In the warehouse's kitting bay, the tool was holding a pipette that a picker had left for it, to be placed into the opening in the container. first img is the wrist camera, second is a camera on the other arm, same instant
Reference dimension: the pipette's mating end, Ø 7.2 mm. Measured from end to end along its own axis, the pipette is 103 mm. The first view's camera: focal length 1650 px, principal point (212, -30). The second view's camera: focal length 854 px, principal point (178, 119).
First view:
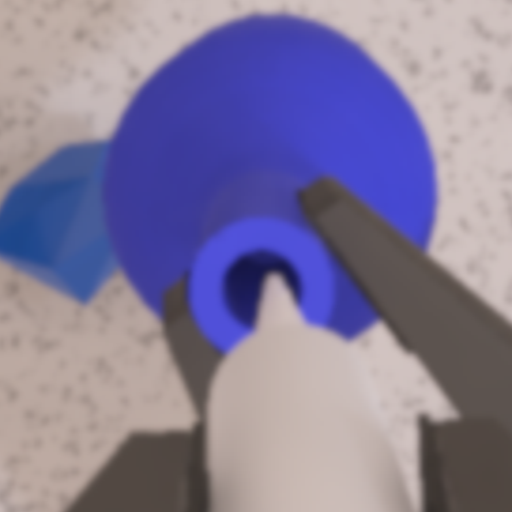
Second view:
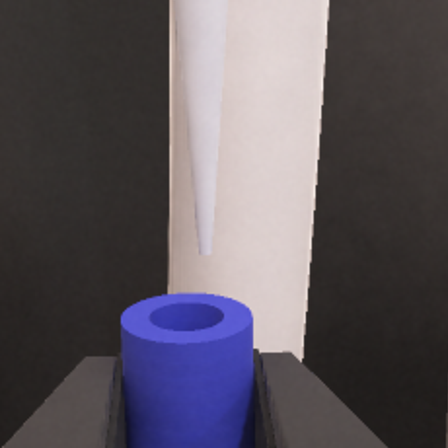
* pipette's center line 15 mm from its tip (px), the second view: (202, 118)
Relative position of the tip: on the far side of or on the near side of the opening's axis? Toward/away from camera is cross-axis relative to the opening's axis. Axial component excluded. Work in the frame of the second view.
far side
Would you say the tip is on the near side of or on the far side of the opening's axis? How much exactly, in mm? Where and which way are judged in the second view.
far side, 0.9 mm
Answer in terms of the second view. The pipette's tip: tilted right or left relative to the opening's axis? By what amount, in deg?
left, 1 degree
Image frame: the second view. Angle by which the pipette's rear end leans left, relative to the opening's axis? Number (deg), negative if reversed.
-1
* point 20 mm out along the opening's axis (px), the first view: (258, 334)
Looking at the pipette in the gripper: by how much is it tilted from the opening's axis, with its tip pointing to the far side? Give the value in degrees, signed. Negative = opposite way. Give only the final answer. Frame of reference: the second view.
+3
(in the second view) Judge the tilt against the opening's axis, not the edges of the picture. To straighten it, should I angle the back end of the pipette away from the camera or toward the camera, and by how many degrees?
Away from the camera, 3 degrees
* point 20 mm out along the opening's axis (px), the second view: (180, 135)
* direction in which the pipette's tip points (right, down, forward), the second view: [0.02, 0.98, 0.21]
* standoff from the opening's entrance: 6.8 mm
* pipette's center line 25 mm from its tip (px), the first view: (284, 353)
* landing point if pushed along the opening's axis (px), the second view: (206, 312)
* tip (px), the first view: (273, 282)
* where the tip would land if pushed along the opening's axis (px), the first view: (274, 269)
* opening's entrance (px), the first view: (261, 290)
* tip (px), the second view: (205, 252)
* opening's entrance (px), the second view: (186, 316)
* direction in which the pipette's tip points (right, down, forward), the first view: [0.00, -0.04, 1.00]
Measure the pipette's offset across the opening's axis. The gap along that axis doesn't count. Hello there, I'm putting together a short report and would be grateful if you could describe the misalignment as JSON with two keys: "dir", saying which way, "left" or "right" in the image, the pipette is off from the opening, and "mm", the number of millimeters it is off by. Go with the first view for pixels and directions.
{"dir": "right", "mm": 1.3}
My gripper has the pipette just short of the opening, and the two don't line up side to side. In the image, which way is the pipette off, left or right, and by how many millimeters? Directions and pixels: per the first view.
Right, 1.3 mm
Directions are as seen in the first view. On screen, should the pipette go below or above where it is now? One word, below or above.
below
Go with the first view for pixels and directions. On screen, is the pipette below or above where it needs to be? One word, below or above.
above
